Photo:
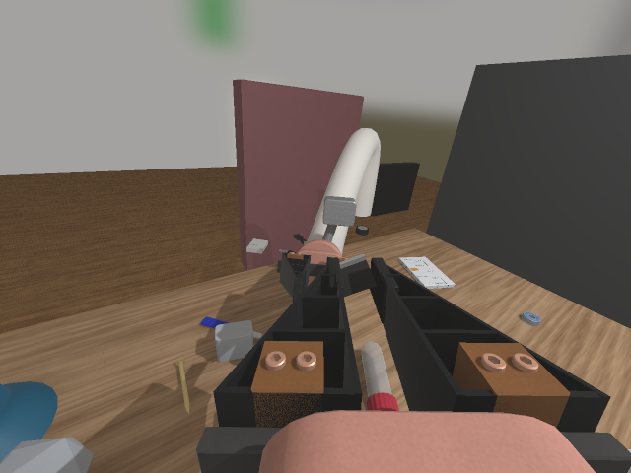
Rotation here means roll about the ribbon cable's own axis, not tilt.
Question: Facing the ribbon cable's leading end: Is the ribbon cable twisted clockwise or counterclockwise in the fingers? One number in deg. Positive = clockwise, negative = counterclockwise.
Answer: +22.3

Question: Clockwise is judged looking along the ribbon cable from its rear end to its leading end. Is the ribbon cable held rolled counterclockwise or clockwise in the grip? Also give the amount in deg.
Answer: Counterclockwise, 22.3 degrees

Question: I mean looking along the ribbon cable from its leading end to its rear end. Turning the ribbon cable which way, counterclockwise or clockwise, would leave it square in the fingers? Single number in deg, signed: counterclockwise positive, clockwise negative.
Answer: +22.3

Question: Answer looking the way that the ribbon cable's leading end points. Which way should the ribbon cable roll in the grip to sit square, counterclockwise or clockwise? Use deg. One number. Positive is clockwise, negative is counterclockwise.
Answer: +22.3

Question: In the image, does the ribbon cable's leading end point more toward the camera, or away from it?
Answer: Away
